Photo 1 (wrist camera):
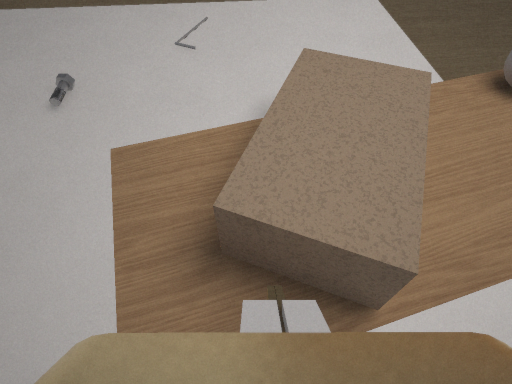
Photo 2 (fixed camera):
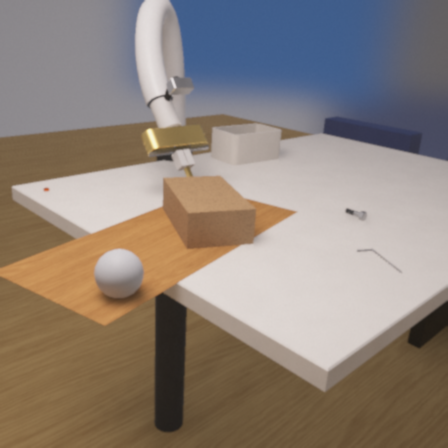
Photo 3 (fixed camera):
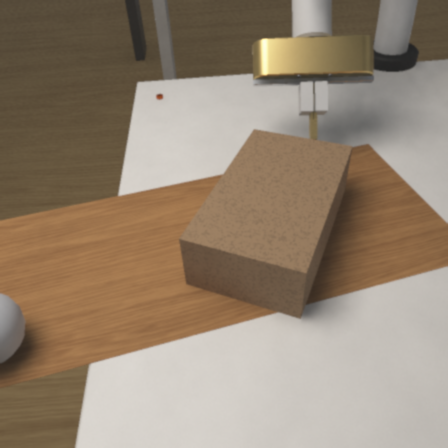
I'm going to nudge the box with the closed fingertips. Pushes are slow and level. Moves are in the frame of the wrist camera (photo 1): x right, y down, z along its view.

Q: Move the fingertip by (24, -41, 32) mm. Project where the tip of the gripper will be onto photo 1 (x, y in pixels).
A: (310, 210)

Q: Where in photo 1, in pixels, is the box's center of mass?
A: (334, 156)

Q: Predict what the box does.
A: It slides along with almost no turn.
